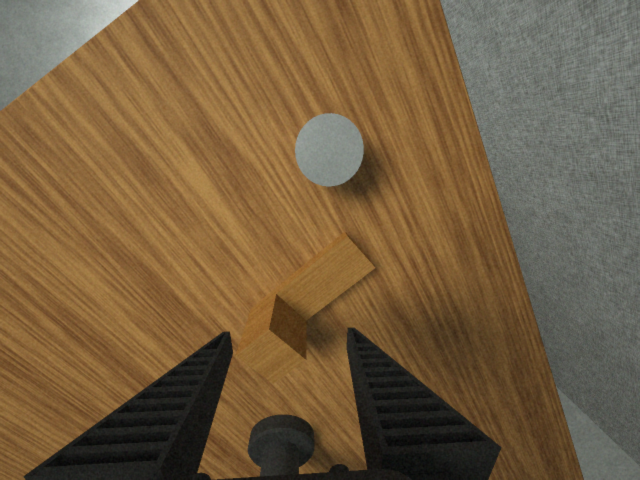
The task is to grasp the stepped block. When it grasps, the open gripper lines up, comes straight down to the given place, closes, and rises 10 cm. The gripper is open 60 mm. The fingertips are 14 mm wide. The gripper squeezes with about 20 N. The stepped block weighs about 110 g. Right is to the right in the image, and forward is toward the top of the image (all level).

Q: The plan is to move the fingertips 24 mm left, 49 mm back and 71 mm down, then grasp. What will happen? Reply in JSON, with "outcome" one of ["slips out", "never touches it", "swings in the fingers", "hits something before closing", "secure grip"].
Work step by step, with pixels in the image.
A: Open fingertips: (233, 327) and (304, 325)
Their height above the table: 57 mm
Way in: clear.
The fingers overlap it by 9 mm from their tips.
They meet a corner or a slope.
That's too steep for friction to hold.
Answer: {"outcome": "slips out"}
